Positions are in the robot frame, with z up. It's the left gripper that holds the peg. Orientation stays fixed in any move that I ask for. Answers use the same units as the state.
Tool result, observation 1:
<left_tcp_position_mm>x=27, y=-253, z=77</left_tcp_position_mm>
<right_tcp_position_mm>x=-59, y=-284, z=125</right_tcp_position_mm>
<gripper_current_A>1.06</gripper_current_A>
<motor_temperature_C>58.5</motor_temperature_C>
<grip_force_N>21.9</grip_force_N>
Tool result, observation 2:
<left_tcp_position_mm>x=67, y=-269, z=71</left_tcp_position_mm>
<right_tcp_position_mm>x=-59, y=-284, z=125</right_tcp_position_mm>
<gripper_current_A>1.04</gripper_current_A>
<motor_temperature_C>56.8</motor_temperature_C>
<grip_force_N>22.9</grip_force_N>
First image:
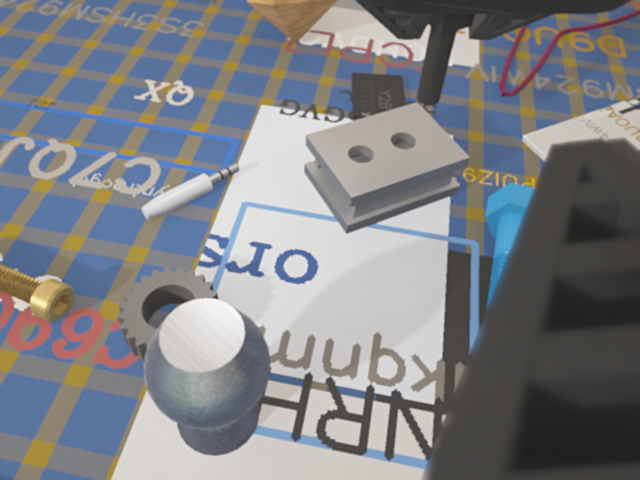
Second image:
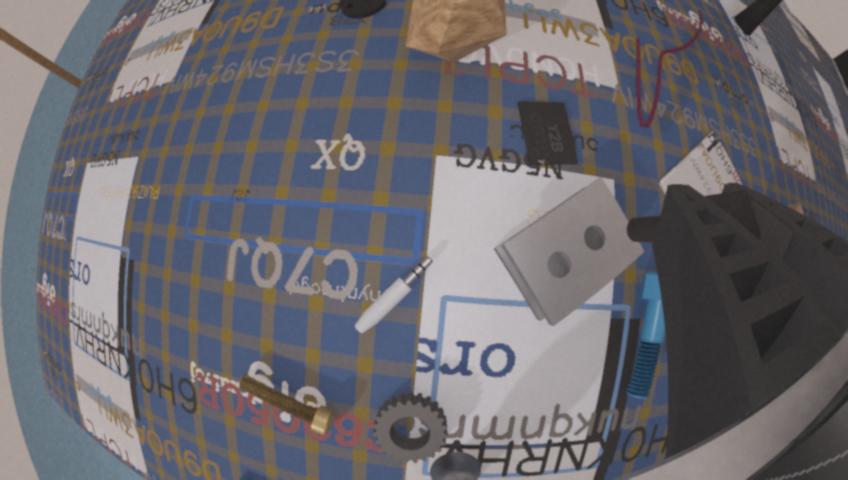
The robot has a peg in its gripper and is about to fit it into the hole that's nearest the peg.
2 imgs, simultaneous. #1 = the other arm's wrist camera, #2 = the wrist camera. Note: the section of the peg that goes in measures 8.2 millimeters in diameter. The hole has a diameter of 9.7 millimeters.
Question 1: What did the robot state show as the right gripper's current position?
x=-59, y=-284, z=125

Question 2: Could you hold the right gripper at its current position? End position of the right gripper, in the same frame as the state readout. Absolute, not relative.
x=-59, y=-284, z=125

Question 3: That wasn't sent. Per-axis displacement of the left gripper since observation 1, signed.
x=40, y=-16, z=-6

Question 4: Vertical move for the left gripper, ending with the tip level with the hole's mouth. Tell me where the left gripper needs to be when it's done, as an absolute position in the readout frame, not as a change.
x=67, y=-269, z=52
